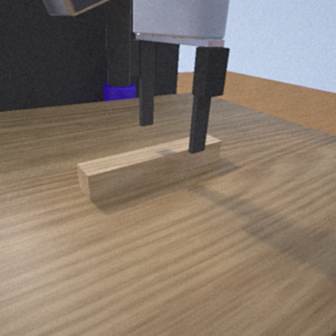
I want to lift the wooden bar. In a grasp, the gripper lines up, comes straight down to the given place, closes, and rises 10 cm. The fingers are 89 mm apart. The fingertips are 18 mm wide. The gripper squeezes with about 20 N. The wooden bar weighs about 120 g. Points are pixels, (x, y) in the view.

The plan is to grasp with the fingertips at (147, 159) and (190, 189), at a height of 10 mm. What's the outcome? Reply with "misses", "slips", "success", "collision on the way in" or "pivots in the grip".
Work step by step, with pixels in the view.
Way in: clear.
The fingers overlap it by 21 mm from their tips.
Width at the pads: 32 mm
Once gripped, the pads press on it head-on.
Weight: about 120 g
Center of mass: (157, 161), 2 mm horizontally from the middle of where it's gripped
The pads can hold that.
Answer: success
